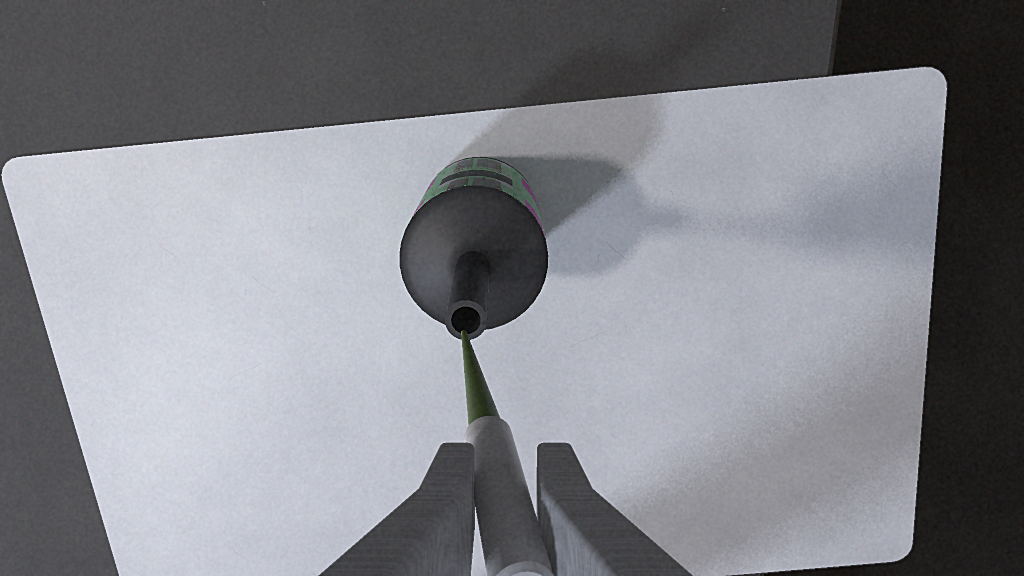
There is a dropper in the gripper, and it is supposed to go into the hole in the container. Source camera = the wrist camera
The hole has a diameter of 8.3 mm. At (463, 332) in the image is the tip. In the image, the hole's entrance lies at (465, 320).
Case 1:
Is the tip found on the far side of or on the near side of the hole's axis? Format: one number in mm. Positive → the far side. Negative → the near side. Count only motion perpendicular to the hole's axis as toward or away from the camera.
0.5

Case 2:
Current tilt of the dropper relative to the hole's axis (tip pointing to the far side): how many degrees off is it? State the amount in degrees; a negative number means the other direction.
-1.3

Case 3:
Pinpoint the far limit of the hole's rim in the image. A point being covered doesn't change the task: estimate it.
(464, 334)

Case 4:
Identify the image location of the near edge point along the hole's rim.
(467, 306)

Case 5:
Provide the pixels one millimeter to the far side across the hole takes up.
3.3

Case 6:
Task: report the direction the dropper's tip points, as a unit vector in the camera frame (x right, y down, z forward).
[-0.14, -0.34, 0.93]

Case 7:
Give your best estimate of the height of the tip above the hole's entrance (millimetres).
8.2 mm

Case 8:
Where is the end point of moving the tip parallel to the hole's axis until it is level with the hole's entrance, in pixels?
(465, 322)

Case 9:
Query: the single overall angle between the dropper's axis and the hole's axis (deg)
8.2°
